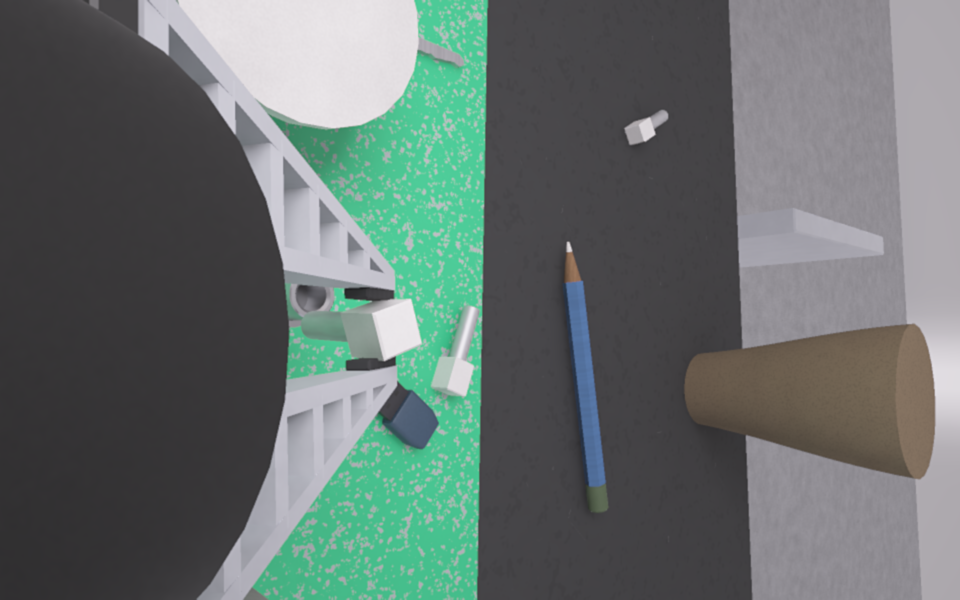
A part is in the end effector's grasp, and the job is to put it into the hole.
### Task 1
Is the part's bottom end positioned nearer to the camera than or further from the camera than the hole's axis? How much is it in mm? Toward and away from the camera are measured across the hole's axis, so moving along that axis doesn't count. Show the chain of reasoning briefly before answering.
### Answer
Tip at (313, 325), hole at (313, 294)
Gap along the axis ≈ 7.8 mm
Pushed straight in, it lands at (299, 325)
Its miss has a component of 16.6 px nearer to the camera
Scale that way ≈ 3.3 px/mm
Offset = 16.6 / 3.3 = 5.0 mm
Final answer: nearer, 5.0 mm
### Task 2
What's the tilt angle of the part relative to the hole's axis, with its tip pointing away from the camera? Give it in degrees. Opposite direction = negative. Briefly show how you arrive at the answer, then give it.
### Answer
If it were straight, the part would be seen about 28° from end-on
It's seen about 28° from end-on
Its tail end leans 28 - 28 = 0°
Final answer: 0
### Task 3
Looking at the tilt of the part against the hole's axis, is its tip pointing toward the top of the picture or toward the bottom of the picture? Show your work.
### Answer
Tip at (313, 325)
30 mm back along its center line: (376, 328)
If it were straight, that would be at (376, 322)
The difference has a component of 6.1 px toward the bottom of the picture
At about 4.31 px/mm, that's 6.1 / 4.31 = 1.4 mm
Its tail end leans asin(1.4 / 30) = 3° that way, so its tip points toward the top of the picture
Final answer: up
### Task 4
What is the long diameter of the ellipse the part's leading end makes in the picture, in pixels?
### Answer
28 px
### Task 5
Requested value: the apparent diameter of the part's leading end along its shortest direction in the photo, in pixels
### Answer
26 px
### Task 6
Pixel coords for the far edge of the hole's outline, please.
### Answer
(327, 293)
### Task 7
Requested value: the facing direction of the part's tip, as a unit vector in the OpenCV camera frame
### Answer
[-0.69, 0.01, 0.72]
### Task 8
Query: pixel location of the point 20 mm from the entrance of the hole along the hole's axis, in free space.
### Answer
(351, 290)
